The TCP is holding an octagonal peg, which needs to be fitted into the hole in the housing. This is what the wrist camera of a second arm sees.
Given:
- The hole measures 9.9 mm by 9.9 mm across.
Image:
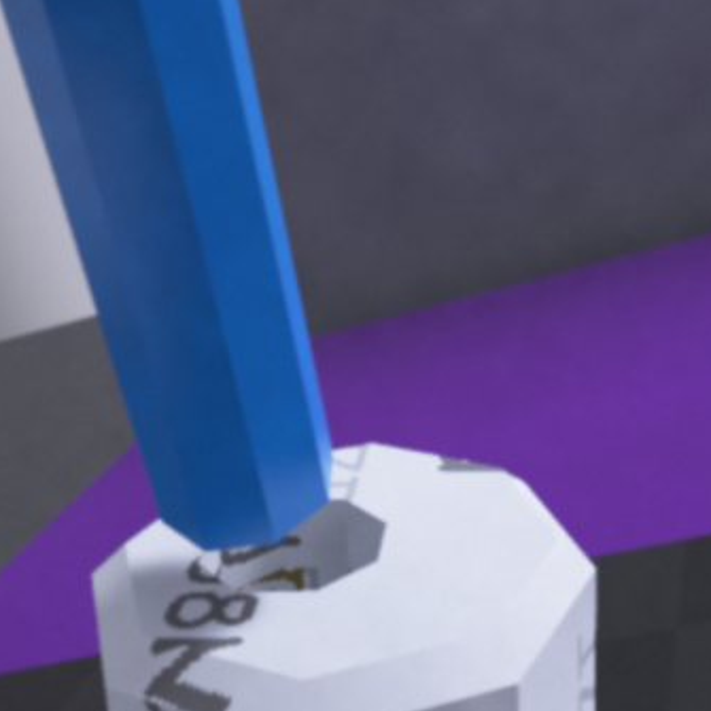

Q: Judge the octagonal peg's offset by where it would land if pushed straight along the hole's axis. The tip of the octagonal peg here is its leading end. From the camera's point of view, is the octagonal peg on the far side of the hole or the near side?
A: The near side
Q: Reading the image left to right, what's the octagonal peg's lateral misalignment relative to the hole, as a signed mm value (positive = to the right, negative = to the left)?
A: -2.2 mm
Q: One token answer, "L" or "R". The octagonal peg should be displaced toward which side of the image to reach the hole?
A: R
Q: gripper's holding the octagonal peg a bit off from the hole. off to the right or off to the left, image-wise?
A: to the left
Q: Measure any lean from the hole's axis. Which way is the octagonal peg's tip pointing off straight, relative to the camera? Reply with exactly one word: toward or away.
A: away
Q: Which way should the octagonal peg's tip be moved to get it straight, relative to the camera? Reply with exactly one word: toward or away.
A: toward
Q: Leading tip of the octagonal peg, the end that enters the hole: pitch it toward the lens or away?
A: Toward the lens
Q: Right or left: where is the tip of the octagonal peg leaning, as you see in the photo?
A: right
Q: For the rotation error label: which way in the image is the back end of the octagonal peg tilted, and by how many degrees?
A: Left, 7°
